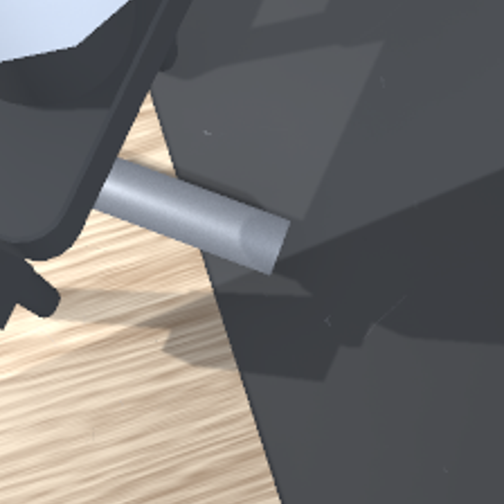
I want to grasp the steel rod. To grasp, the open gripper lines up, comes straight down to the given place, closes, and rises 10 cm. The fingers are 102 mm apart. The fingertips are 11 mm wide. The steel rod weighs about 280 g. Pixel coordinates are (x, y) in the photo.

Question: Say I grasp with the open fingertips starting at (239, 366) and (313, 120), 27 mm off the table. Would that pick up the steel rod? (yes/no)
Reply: no
